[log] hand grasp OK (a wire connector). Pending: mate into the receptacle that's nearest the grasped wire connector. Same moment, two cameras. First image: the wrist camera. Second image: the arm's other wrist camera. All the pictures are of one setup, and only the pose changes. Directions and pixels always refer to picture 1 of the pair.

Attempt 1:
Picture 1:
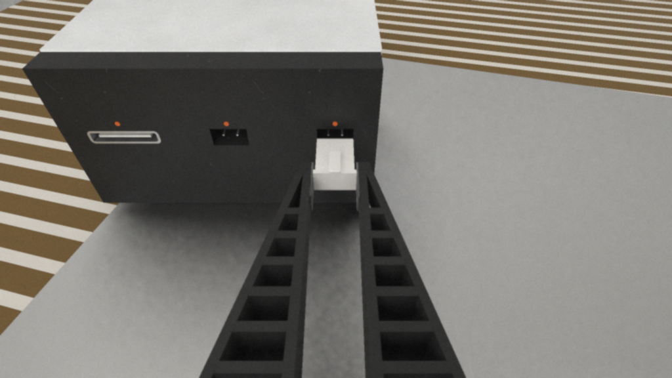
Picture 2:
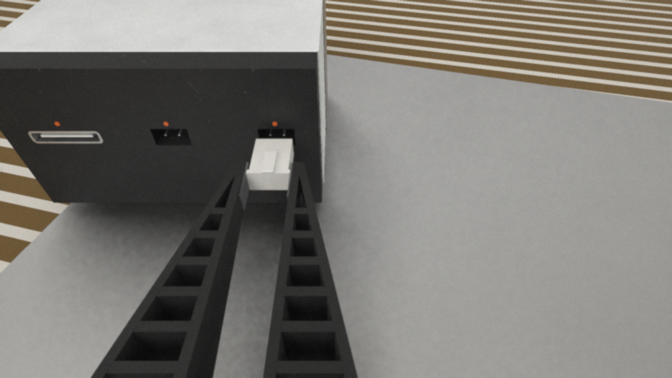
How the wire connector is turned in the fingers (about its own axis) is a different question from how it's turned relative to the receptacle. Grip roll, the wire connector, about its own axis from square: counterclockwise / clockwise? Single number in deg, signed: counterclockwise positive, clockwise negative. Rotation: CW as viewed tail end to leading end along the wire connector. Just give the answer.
0.0
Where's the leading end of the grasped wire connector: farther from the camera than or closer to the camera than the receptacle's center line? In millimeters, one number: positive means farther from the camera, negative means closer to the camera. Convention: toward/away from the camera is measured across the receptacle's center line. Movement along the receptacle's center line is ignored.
0
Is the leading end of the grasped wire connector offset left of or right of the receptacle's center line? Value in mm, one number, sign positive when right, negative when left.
0
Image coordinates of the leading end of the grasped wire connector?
(335, 146)
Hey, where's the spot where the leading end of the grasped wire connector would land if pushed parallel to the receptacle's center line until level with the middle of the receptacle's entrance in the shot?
(335, 137)

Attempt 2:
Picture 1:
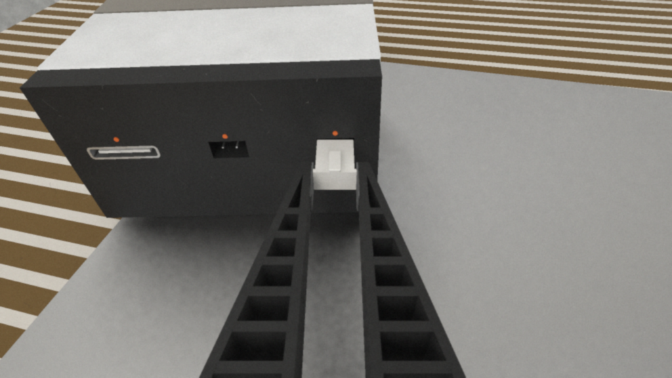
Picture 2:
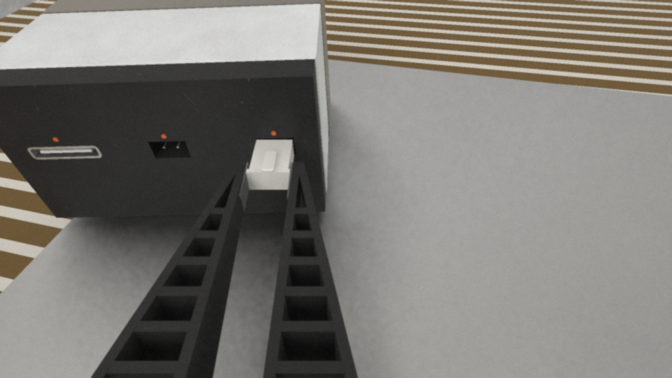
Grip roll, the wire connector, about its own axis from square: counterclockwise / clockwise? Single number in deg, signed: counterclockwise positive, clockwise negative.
0.0
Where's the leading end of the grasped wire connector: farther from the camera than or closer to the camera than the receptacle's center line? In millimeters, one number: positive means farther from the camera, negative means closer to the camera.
0
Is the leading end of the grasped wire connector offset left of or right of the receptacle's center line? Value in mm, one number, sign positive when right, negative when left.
0
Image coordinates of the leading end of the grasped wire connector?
(335, 147)
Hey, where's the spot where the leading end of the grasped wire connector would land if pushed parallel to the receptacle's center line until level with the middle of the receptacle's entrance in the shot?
(335, 147)
